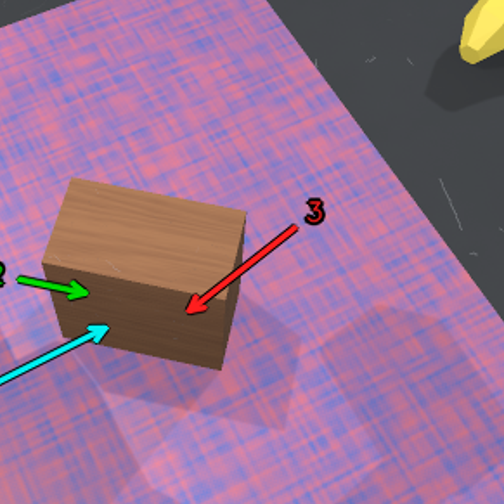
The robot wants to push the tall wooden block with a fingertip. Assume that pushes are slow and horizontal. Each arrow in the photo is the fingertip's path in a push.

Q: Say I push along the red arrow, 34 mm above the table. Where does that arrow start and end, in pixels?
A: From (294, 227) to (189, 310)

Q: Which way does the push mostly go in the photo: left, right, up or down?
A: left

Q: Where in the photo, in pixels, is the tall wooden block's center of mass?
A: (149, 277)

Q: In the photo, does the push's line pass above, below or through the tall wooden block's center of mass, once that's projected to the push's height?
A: Below it

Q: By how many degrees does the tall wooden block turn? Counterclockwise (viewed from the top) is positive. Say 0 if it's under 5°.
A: -26
